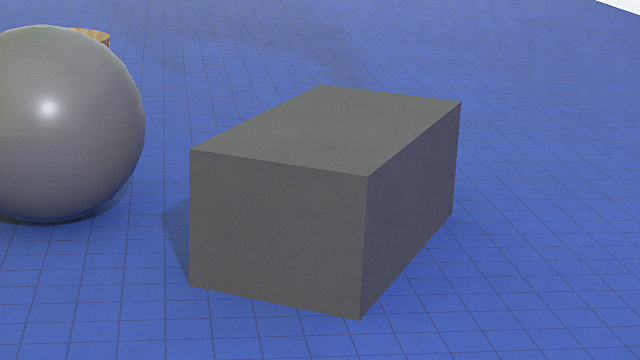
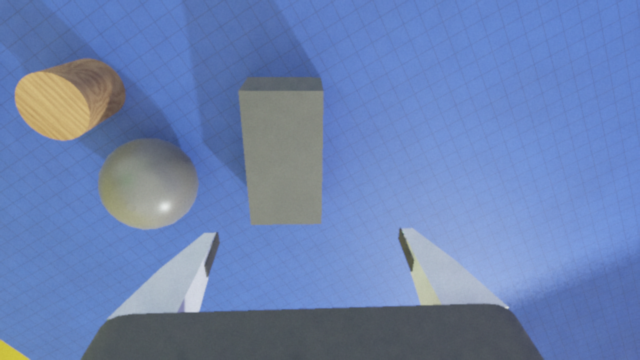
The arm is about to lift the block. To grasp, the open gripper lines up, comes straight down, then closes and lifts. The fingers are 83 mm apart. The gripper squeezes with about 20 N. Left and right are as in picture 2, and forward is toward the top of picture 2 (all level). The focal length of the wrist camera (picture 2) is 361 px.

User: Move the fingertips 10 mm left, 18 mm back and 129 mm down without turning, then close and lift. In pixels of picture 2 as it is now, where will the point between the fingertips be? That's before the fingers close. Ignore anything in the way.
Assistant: (295, 158)

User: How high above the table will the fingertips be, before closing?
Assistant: 13 mm

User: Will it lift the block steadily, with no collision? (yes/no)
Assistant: yes

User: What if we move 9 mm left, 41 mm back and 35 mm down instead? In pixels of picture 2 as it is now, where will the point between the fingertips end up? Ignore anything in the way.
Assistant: (295, 256)

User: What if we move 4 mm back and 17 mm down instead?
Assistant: (309, 222)
